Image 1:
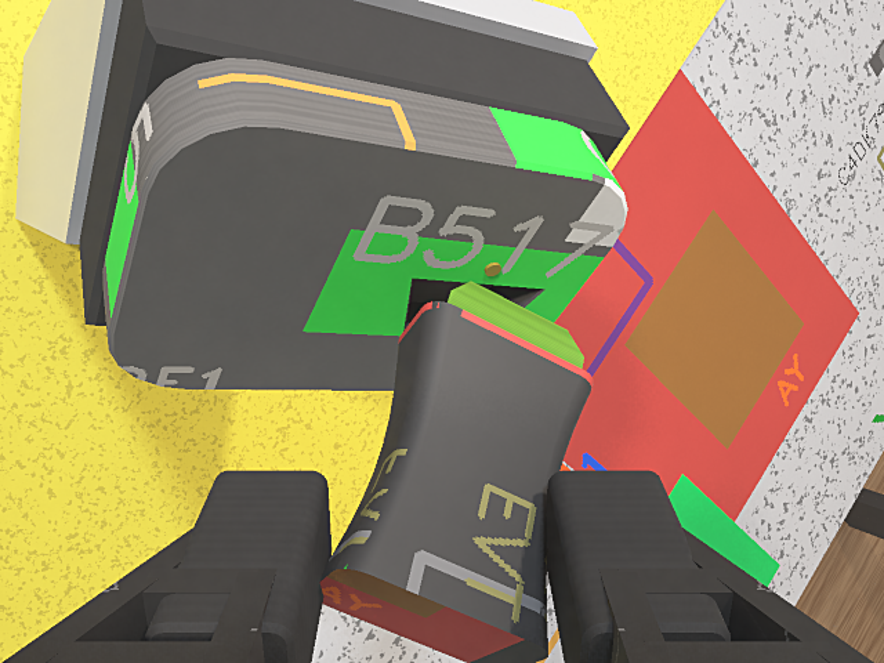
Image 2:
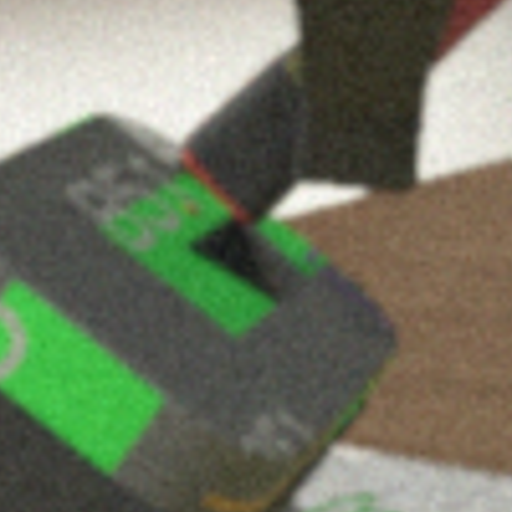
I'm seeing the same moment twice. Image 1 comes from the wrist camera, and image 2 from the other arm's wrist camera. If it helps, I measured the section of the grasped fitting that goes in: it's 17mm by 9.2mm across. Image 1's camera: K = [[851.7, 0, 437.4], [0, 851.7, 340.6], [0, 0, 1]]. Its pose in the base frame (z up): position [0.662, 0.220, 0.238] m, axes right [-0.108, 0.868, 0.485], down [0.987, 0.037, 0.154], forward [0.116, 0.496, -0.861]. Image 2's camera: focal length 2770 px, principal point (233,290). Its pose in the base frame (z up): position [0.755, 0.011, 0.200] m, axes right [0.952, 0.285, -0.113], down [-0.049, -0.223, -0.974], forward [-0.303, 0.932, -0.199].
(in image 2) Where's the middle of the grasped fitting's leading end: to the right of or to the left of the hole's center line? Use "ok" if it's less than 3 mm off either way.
Left

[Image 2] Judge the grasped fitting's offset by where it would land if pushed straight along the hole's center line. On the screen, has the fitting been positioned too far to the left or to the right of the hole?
It has been positioned too far to the left.
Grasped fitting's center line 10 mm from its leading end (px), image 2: (288,119)
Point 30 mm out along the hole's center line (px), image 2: (423,29)
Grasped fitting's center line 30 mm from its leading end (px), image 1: (444,556)
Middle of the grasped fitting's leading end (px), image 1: (505,320)
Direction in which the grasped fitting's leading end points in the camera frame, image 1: [0.24, -0.77, 0.59]
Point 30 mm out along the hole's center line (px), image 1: (547,525)
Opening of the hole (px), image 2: (253,260)

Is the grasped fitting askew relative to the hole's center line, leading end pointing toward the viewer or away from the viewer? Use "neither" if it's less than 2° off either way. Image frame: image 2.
Away
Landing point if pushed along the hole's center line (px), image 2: (201,218)

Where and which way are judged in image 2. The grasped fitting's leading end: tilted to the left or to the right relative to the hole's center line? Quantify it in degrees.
Left, 8°

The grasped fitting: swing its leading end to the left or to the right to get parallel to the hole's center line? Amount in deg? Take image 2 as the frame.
Right, 8°
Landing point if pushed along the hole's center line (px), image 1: (486,276)
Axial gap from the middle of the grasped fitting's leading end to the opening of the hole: 7.1 mm

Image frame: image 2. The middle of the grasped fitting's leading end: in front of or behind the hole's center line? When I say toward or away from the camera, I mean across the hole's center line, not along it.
Behind

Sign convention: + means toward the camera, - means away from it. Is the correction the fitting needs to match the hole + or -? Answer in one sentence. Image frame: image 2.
The correction is +.
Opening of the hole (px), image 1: (462,313)
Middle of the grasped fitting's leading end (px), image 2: (239,165)

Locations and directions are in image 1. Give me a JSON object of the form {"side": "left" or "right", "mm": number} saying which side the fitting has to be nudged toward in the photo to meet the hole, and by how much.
{"side": "left", "mm": 4.5}

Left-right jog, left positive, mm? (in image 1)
4.5 mm
